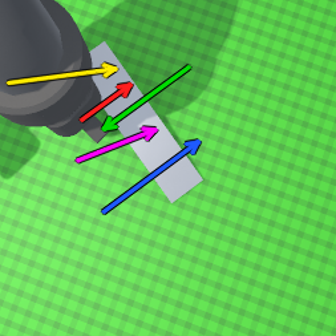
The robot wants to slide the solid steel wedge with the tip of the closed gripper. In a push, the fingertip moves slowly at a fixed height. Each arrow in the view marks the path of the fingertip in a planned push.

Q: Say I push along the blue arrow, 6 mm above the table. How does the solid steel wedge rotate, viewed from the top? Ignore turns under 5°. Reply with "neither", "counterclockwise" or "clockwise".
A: counterclockwise

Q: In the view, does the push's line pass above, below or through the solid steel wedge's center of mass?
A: Below it

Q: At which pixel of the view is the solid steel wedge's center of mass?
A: (125, 105)

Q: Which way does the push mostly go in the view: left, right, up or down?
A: right

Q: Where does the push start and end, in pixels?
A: From (103, 211) to (198, 142)
